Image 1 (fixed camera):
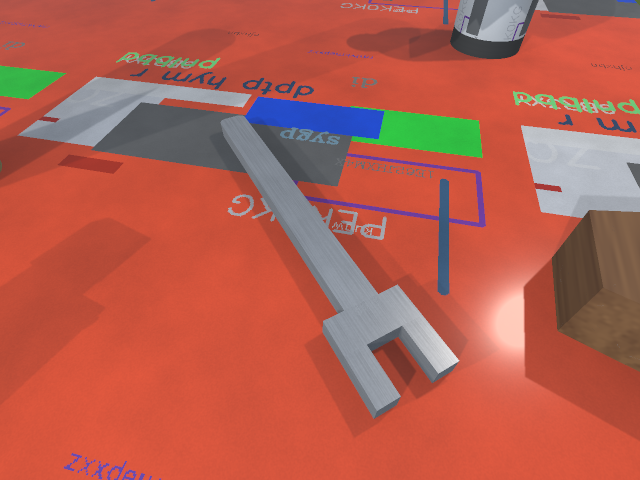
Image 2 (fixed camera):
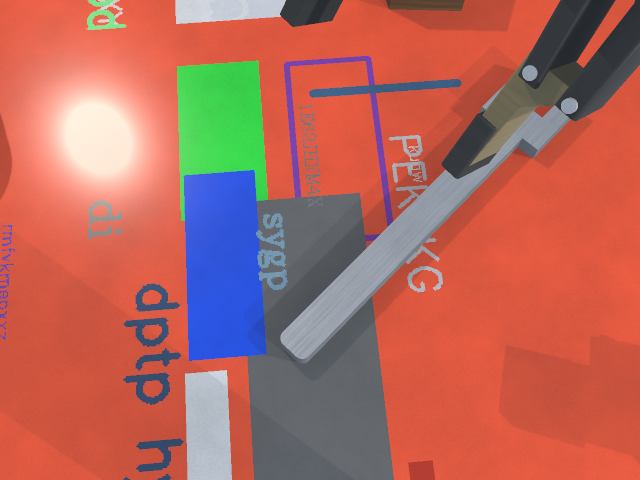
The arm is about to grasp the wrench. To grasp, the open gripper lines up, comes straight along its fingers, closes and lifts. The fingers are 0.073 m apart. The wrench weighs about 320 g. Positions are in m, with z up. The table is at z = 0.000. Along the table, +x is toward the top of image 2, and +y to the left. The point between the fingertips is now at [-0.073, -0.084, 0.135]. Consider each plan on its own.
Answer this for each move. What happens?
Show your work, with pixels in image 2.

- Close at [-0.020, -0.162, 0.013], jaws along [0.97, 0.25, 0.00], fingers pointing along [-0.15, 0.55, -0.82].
Open fingertips: [486, 71] and [533, 190]
Their height above the table: 0.013 m
Way in: clear.
The fingers overlap it by 0.004 m from their tips.
They meet a corner or a slope.
That's too steep for friction to hold.
Answer: It slips out of the fingers as they lift.

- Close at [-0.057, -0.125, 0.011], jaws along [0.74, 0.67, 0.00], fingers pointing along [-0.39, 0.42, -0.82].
Open fingertips: [393, 146] and [495, 243]
Their height above the table: 0.011 m
Way in: clear.
The fingers overlap it by 0.006 m from their tips.
Width at the pads: 0.017 m
Once gripped, the pads press on it about 5° from head-on.
Weight: about 320 g
Center of mass: [442, 198]
The pads can hold that.
Answer: It's held firmly, and lifts cleanly.
